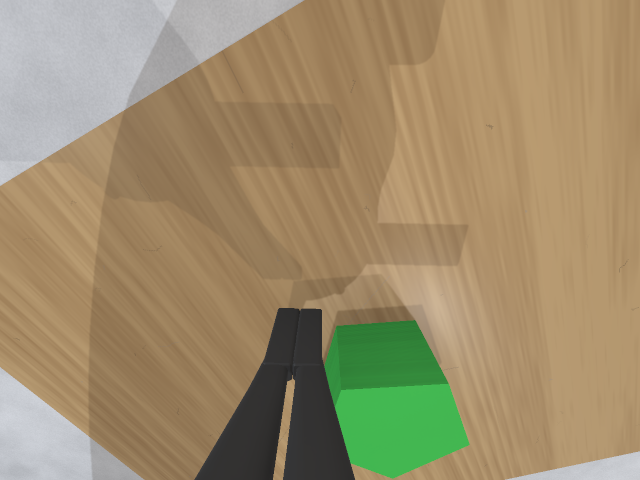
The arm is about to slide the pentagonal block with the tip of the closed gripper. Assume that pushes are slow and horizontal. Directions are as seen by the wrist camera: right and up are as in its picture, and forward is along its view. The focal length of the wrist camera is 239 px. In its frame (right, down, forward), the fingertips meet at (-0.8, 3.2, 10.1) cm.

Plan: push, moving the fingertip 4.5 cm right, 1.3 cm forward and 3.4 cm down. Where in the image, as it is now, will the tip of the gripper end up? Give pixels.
(397, 378)

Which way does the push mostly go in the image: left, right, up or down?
right

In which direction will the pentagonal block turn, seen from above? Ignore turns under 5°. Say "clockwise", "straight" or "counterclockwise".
clockwise
